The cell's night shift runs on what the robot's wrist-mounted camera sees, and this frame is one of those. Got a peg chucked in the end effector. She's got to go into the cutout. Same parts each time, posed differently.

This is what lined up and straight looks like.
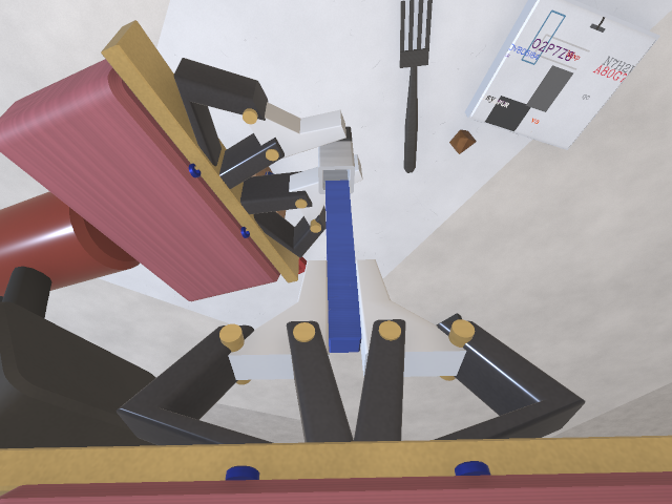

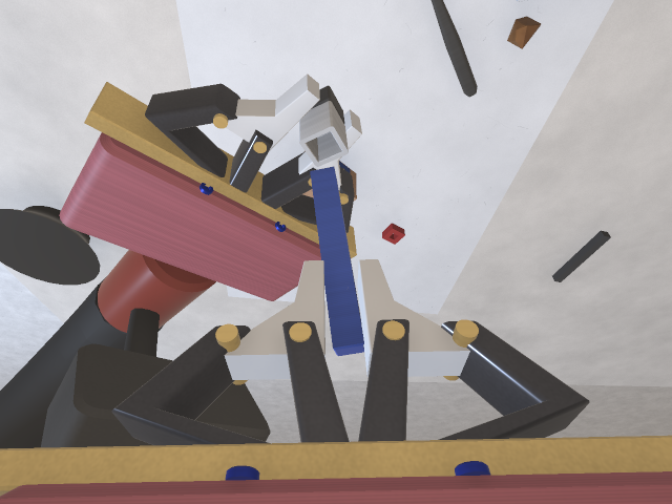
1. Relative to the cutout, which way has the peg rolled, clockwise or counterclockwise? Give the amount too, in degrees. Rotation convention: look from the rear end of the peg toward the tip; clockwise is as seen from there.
Clockwise, 18°

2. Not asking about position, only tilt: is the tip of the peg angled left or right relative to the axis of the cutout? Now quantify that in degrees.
Left, 4°

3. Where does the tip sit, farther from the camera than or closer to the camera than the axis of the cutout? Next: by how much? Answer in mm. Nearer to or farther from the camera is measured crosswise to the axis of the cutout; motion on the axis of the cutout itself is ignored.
Farther, 5.0 mm

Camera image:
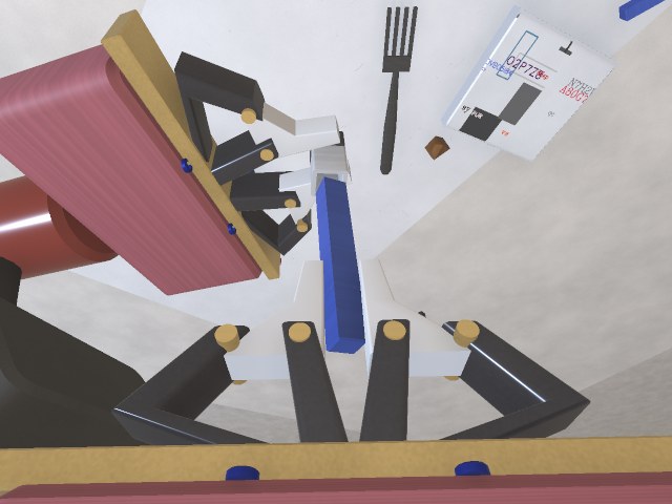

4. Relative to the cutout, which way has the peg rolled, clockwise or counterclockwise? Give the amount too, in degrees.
Clockwise, 17°

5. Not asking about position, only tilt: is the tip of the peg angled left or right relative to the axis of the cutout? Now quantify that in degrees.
Left, 1°

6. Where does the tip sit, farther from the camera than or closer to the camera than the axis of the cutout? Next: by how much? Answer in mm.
Closer, 3.9 mm

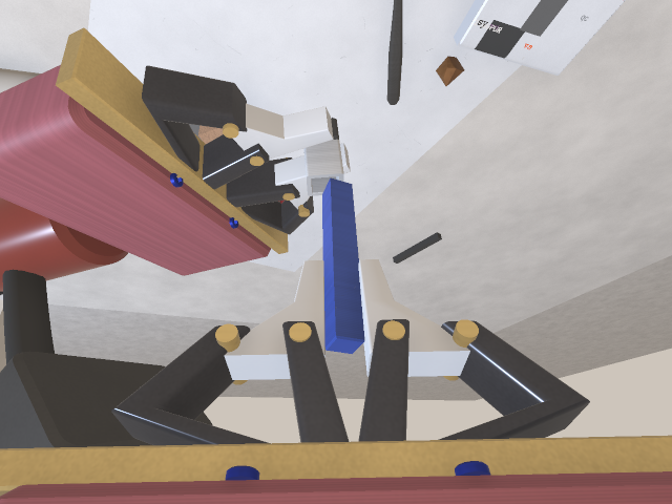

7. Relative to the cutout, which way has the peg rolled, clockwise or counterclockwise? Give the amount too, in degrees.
Clockwise, 21°

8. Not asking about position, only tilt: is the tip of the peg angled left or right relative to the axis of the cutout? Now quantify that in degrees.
Right, 3°

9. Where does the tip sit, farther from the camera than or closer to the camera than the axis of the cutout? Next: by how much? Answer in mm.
Farther, 0.4 mm

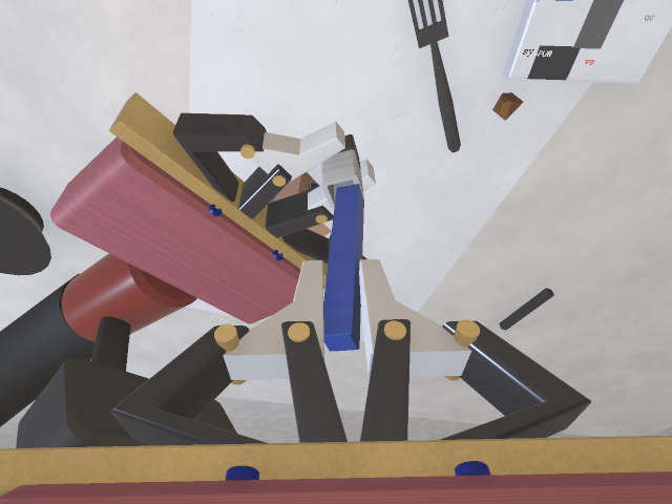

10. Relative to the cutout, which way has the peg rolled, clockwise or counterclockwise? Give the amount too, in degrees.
0°

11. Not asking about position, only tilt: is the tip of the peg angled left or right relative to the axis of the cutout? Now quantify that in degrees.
Right, 6°

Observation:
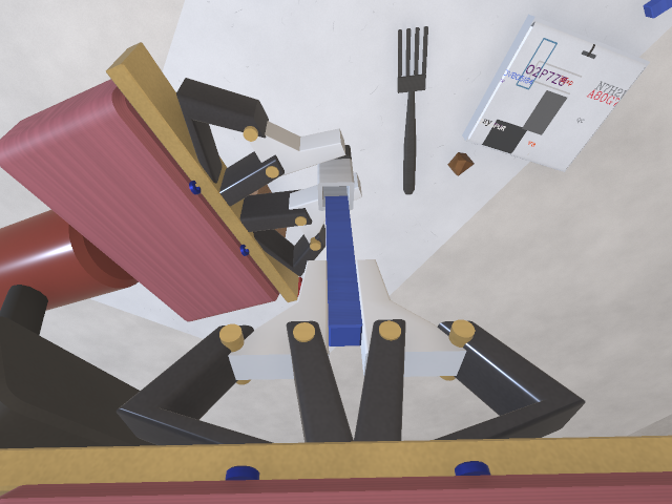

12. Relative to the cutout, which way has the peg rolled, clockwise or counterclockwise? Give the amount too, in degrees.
0°

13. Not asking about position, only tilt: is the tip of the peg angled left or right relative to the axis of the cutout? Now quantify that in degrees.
0°

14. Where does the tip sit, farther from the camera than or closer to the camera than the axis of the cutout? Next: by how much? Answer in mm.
Farther, 3.0 mm

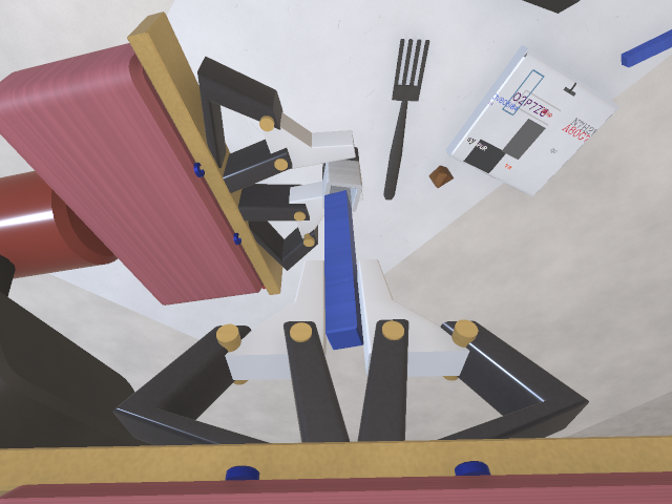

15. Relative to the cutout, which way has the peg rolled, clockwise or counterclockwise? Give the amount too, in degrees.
Counterclockwise, 24°

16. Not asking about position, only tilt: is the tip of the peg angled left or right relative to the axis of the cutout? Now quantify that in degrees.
0°

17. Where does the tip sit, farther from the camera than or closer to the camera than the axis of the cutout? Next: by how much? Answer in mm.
Farther, 0.2 mm
